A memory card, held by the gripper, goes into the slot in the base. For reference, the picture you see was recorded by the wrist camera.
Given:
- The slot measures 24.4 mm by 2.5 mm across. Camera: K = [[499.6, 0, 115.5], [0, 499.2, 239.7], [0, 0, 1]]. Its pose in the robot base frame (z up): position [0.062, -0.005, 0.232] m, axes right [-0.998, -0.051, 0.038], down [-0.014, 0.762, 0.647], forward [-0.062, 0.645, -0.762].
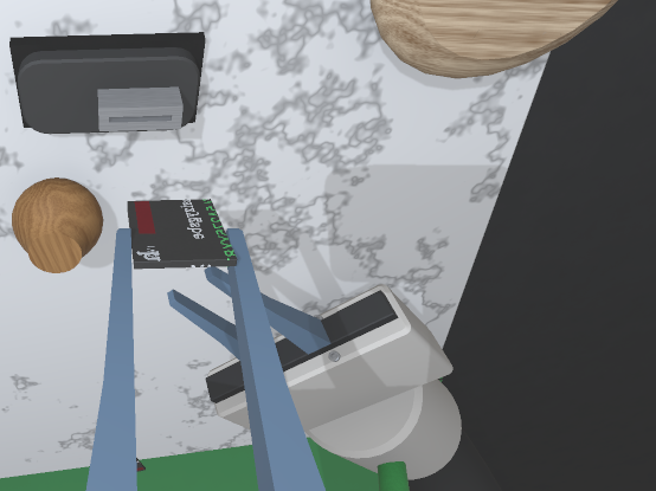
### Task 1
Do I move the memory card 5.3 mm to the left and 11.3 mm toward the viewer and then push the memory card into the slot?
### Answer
Not yet. That move goes the wrong way. Tilt the memory card's rear end 2° to the left and 16° away from the viewer, pivoting on its leading end. Move the memory card 5.3 mm to the left and 11.3 mm away from the viewer. Then slide it straight in.

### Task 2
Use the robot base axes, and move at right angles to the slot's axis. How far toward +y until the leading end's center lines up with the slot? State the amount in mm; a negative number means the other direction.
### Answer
12.1

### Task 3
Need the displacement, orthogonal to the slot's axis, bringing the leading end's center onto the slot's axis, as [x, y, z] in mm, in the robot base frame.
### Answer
[2.6, 12.1, -1.4]

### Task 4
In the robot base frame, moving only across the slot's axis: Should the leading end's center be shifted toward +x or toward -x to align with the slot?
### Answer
+x

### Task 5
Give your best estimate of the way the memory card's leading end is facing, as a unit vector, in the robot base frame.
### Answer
[-0.01, 0.17, -0.99]

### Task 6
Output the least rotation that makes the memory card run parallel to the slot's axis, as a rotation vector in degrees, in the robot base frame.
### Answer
[-16, -1, 0]
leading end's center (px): (168, 203)
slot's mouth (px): (140, 119)
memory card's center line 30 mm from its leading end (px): (184, 259)
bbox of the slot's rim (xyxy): [108, 115, 172, 122]
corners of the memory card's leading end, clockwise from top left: (127, 200), (210, 198), (209, 205), (127, 207)
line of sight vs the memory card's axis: 28°
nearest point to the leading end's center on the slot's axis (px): (154, 232)
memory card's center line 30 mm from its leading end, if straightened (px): (182, 286)
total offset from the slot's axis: 12.5 mm
